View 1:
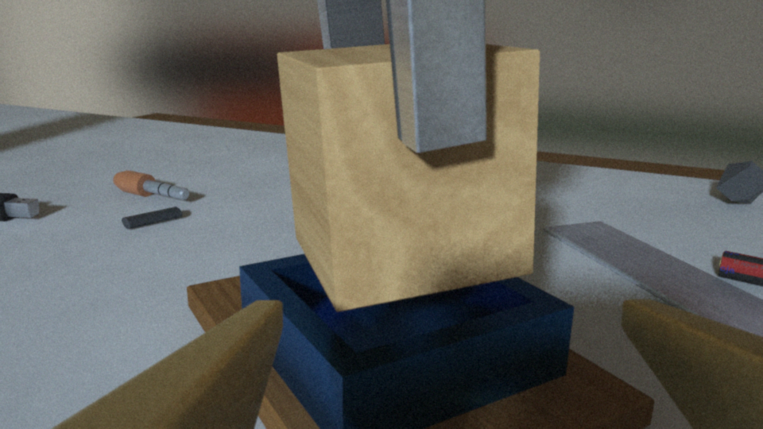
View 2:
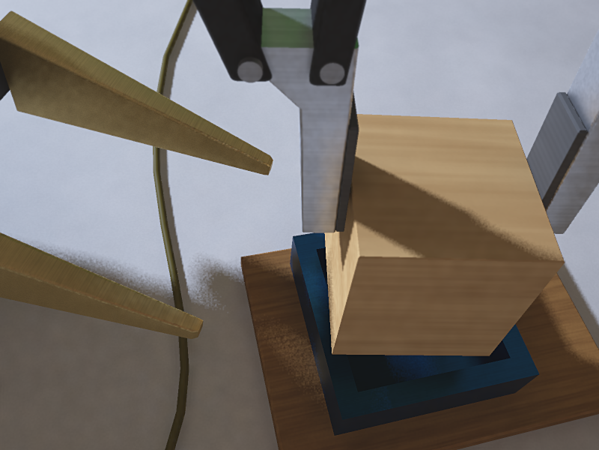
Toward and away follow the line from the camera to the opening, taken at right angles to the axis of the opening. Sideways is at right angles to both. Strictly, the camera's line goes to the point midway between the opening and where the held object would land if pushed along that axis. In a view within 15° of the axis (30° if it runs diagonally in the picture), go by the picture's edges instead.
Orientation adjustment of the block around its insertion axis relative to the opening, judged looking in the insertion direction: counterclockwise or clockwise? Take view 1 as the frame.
counterclockwise
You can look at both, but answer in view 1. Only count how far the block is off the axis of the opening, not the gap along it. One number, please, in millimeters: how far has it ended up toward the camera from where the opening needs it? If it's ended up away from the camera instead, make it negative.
+4.7 mm
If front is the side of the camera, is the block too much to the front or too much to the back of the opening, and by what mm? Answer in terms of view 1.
Too much to the front, 4.7 mm.
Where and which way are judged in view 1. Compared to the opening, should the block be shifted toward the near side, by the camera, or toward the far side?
Toward the far side, 4.7 mm.
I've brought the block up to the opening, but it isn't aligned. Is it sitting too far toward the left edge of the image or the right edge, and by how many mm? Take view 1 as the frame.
The right edge, 1.8 mm
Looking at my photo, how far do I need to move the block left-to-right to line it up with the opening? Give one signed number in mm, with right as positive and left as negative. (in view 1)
-1.8 mm
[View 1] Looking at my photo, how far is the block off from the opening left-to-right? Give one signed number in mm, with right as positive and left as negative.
+1.8 mm
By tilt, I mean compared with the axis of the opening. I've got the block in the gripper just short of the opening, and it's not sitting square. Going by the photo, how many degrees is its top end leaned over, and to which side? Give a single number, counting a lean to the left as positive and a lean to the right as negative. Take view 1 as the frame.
4°
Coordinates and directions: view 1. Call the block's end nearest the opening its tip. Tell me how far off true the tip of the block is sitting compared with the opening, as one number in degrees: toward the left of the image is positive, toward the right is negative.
-4°
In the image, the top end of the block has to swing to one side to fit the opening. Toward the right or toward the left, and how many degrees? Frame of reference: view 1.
Toward the right, 4°
